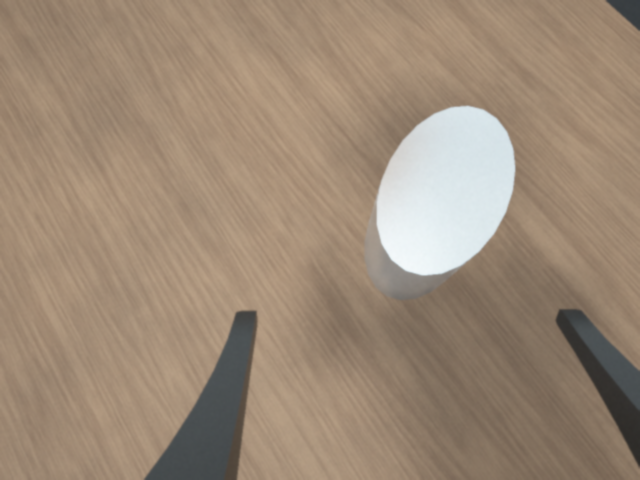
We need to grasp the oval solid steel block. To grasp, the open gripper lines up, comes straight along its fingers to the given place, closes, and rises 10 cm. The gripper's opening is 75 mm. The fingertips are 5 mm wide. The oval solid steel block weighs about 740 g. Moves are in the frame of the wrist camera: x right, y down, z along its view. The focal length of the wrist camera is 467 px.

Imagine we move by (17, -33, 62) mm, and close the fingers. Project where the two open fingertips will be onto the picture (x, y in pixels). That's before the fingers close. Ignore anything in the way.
(324, 202) and (520, 201)

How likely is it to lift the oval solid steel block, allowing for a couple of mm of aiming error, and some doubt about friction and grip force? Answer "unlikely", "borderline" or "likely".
likely
